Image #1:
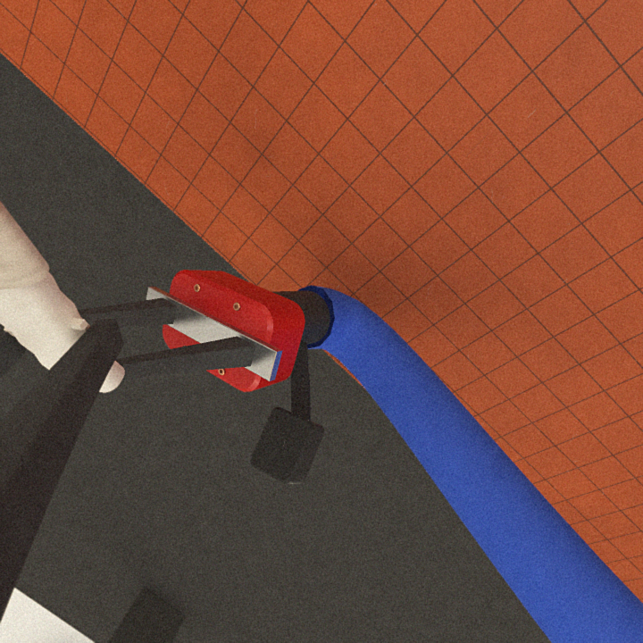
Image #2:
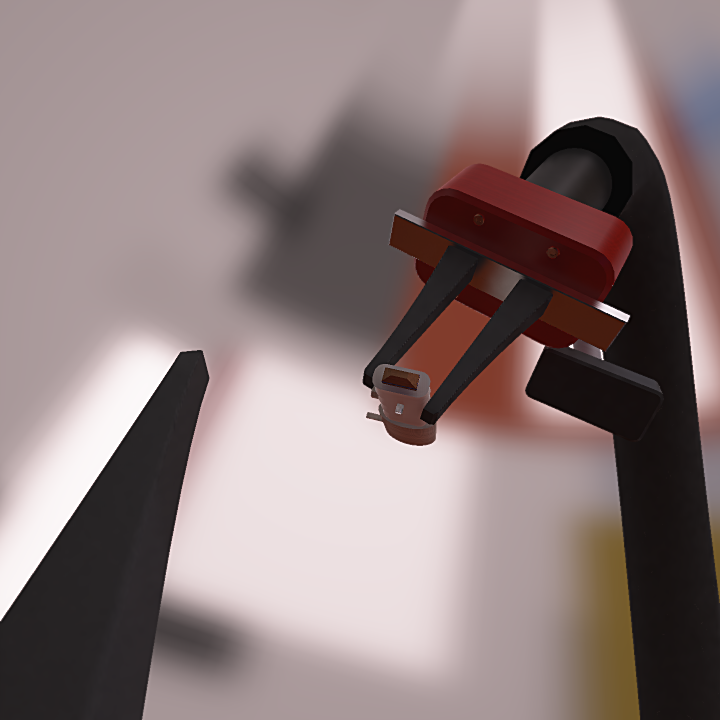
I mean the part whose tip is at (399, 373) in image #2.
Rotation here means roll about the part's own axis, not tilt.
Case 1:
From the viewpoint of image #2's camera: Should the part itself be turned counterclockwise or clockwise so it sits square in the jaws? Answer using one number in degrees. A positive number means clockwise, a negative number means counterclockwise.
18
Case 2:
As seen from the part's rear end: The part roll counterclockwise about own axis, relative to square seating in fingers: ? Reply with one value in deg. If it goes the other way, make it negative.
-18
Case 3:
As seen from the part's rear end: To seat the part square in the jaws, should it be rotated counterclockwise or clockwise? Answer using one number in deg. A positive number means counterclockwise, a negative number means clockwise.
18
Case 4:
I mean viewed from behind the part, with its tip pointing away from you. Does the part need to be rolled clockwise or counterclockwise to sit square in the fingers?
Counterclockwise
